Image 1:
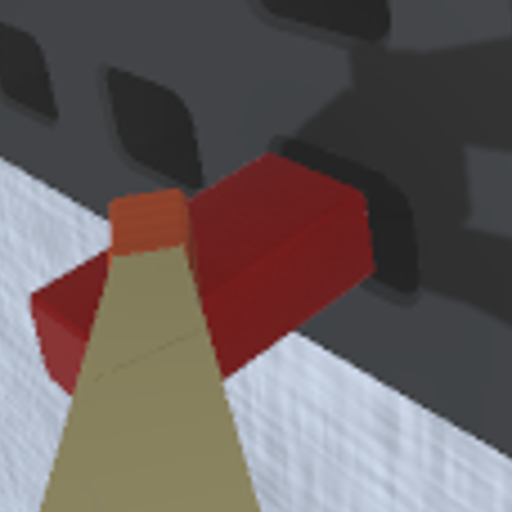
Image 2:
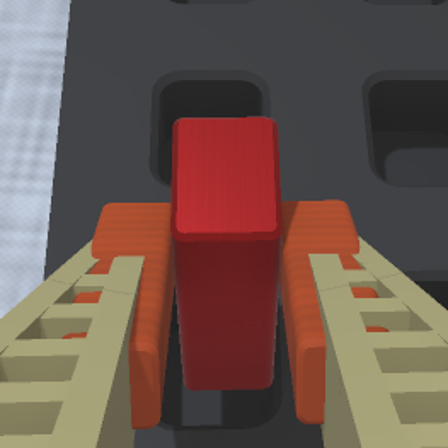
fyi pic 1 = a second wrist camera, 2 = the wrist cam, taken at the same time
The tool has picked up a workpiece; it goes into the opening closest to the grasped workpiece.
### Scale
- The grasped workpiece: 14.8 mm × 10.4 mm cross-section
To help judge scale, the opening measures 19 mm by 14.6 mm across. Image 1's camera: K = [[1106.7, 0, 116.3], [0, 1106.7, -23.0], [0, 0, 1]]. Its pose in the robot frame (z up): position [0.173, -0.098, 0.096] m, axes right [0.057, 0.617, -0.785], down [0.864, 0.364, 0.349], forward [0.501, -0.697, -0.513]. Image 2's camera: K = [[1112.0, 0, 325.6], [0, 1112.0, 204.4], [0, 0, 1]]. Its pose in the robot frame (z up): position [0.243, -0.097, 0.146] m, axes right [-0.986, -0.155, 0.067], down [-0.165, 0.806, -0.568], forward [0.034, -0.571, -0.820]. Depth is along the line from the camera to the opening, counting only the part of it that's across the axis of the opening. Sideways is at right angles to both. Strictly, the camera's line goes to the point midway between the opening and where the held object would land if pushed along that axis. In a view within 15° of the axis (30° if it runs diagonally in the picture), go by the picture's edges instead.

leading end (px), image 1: (321, 209)
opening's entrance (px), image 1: (340, 218)
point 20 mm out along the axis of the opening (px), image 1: (204, 310)
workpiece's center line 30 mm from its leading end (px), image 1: (101, 353)
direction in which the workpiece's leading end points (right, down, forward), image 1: [0.79, -0.35, 0.51]
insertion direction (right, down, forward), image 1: [0.78, -0.35, 0.51]
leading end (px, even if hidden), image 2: (227, 335)
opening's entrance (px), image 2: (211, 348)
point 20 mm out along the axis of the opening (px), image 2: (208, 261)
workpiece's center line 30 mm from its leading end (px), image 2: (226, 190)
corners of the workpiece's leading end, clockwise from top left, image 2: (189, 287), (264, 286), (268, 386), (188, 388)
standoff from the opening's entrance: 1.9 mm
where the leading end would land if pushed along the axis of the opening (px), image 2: (227, 343)
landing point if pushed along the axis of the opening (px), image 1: (333, 201)
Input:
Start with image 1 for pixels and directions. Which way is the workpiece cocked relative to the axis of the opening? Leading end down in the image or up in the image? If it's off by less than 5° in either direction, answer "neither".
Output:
neither
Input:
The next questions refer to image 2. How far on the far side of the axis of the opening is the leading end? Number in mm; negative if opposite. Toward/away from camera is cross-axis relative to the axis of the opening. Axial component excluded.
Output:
0.6
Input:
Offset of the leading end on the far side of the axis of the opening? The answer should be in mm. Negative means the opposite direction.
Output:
0.6
